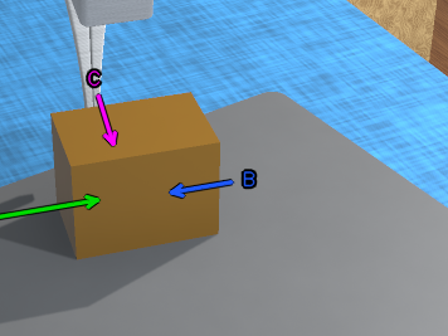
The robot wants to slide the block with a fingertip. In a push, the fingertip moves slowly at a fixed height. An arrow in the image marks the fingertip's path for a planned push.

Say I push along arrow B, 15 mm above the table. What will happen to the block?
It slides along with almost no turn.
